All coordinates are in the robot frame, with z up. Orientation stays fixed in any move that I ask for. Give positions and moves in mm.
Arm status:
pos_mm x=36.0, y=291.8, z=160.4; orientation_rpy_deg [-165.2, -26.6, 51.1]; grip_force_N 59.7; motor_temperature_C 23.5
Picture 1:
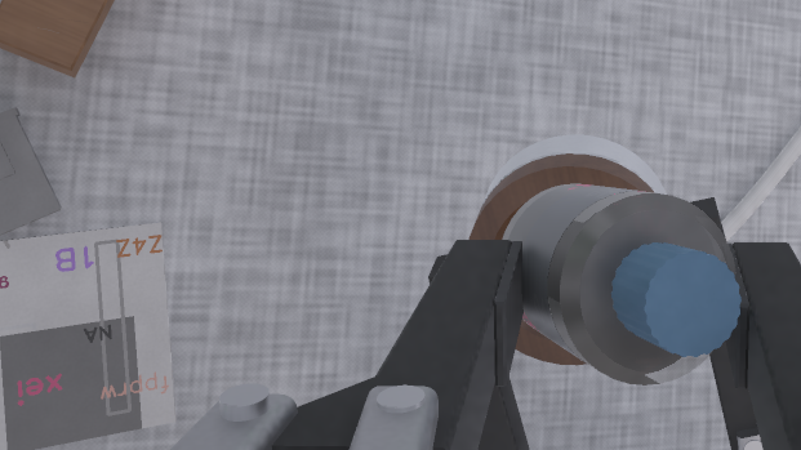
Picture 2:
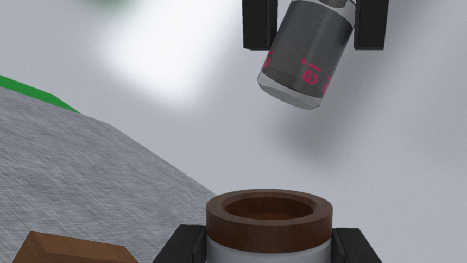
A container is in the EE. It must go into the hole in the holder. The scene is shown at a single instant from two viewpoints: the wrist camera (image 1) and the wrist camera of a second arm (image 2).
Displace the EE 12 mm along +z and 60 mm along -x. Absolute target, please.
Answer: x=-24.0, y=291.8, z=172.4
